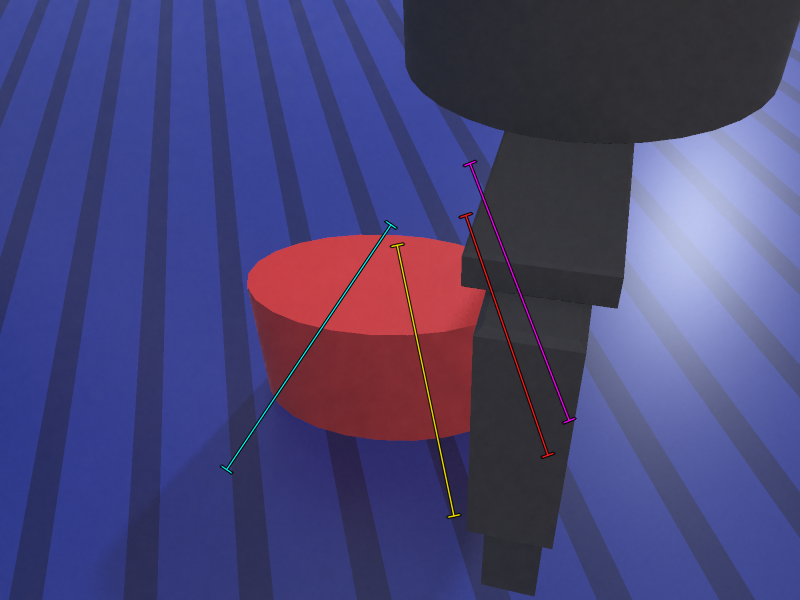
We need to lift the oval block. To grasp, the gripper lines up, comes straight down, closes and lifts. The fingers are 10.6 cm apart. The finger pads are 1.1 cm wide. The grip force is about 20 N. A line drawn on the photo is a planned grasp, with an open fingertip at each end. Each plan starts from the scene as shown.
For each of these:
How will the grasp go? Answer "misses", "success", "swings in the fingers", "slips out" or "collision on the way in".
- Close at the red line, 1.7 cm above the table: slips out
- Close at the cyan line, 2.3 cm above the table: success
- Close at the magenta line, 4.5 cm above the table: misses
